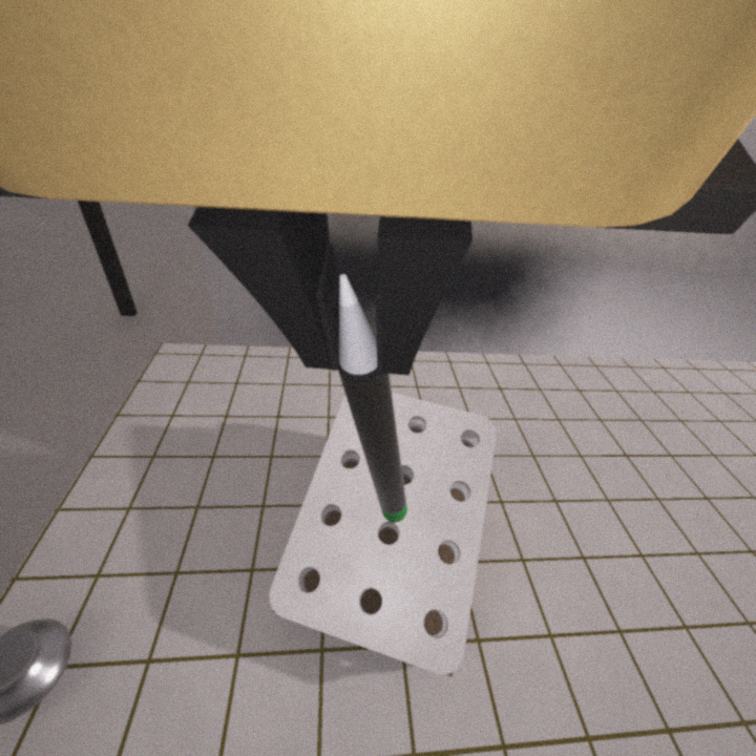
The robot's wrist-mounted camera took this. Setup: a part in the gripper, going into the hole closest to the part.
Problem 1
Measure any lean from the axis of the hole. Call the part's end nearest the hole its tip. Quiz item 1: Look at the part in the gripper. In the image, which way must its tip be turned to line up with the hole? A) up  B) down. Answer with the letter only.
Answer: A
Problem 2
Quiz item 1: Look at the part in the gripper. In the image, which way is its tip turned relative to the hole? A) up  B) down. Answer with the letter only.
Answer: B
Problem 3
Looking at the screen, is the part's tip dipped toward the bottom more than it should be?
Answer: Yes
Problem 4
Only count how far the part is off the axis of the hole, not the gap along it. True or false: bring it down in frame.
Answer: True
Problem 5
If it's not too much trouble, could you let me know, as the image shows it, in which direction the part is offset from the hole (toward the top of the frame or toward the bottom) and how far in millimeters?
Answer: Toward the top of the frame, 1 mm
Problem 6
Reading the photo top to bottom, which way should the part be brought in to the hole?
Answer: Toward the bottom
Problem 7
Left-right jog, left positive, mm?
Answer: 2 mm
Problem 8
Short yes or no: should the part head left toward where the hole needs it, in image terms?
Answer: Yes
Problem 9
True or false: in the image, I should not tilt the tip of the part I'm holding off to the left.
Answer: False
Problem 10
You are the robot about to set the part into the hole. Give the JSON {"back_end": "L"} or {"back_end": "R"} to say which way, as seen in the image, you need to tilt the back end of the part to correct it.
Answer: {"back_end": "R"}
